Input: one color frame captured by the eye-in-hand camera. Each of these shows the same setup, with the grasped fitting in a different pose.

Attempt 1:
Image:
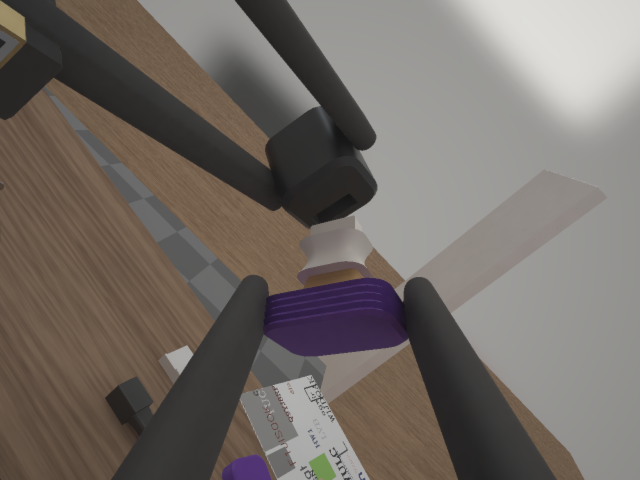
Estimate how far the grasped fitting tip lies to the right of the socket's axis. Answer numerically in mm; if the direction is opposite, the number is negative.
-1.6
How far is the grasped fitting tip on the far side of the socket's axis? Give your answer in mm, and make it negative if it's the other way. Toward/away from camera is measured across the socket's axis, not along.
-4.5
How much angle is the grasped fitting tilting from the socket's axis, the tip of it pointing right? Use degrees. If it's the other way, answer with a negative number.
18.3
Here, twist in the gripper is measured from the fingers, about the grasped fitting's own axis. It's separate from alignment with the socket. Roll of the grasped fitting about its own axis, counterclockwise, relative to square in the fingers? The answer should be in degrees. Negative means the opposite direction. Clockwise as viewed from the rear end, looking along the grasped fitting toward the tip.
23.4
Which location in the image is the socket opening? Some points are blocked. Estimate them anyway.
[334, 210]
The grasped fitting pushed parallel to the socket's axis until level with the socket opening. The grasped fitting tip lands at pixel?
[327, 205]
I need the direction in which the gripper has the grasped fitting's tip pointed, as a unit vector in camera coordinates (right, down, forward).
[0.03, -0.83, 0.55]

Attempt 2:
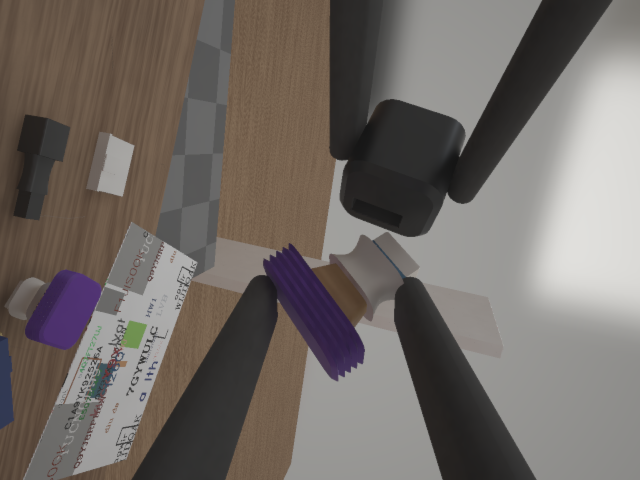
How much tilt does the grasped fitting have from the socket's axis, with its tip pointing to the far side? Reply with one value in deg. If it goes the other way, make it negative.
-6.3
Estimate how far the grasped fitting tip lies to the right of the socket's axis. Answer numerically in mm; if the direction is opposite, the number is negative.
13.6
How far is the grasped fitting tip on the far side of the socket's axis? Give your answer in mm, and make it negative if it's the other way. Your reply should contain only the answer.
5.8
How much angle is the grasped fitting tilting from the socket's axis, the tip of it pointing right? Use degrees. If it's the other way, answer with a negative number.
32.6
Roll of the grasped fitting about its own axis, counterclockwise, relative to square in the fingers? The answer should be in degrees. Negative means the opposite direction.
2.7
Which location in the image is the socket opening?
[375, 213]
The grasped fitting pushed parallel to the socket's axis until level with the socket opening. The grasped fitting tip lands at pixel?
[409, 236]
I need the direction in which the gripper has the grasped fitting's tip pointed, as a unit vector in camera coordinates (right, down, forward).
[0.83, -0.50, 0.24]

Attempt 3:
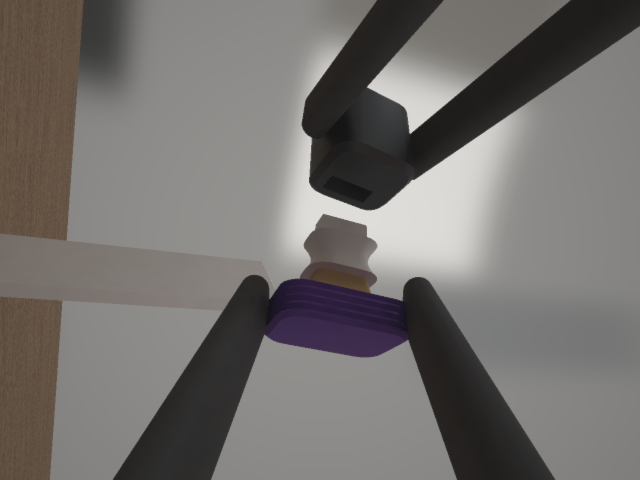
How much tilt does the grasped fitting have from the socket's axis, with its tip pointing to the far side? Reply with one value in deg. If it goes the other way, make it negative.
-1.9
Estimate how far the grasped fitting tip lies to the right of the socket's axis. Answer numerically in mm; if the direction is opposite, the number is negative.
-2.3
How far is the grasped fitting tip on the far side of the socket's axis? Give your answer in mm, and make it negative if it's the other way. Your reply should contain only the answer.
4.1
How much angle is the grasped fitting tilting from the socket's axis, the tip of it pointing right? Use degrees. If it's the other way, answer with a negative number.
2.6
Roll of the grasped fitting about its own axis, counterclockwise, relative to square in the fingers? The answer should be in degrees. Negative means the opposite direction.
-21.5
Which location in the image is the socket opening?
[347, 189]
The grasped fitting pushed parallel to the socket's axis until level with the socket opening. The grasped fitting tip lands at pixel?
[341, 197]
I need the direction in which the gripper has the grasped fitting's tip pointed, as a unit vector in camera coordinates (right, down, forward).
[0.08, -0.85, 0.51]

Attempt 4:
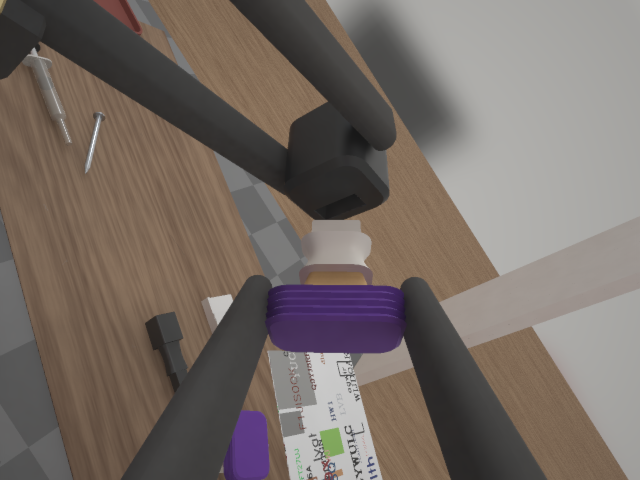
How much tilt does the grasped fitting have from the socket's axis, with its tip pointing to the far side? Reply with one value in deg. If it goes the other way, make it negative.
0.0
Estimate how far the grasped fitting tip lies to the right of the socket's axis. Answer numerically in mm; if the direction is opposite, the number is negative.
-1.2
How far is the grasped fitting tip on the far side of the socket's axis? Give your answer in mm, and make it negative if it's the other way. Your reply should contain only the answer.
1.9
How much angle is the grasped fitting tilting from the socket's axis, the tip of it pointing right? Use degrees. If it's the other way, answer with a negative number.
0.0
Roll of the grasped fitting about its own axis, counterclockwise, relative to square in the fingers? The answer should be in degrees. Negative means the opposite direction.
0.7
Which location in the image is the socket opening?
[339, 207]
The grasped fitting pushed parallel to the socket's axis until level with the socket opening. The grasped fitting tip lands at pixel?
[336, 210]
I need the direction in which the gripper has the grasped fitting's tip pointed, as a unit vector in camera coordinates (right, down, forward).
[0.03, -0.83, 0.55]

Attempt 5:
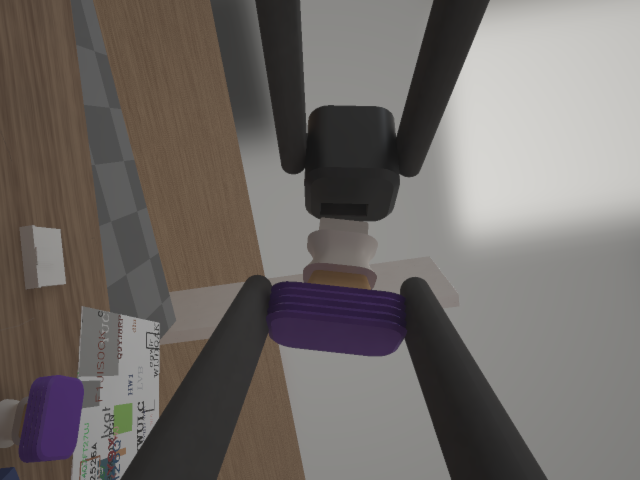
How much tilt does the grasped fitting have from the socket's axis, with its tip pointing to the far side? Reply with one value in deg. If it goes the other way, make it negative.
0.4
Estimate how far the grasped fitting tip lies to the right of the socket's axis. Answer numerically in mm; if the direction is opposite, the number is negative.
0.0
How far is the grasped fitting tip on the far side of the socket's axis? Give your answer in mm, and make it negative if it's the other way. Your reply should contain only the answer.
0.0
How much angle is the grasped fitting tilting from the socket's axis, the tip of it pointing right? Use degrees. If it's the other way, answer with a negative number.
3.9
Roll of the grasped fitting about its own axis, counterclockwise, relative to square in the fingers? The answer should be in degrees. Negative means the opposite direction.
-3.9
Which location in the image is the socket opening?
[343, 209]
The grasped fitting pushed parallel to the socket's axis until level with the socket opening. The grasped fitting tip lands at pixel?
[343, 209]
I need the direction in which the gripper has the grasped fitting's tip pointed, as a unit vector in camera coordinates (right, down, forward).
[0.10, -0.84, 0.53]
